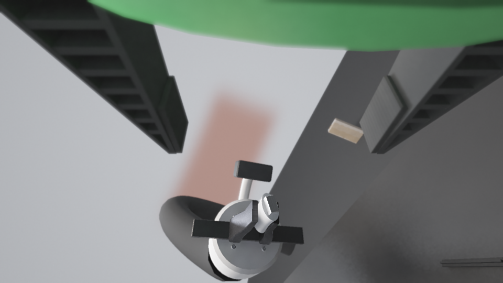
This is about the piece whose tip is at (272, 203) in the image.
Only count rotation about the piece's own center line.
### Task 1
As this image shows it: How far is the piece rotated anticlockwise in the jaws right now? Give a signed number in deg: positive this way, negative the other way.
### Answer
17.4

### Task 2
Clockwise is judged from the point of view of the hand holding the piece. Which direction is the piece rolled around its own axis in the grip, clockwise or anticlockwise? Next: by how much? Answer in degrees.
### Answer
17.4° clockwise
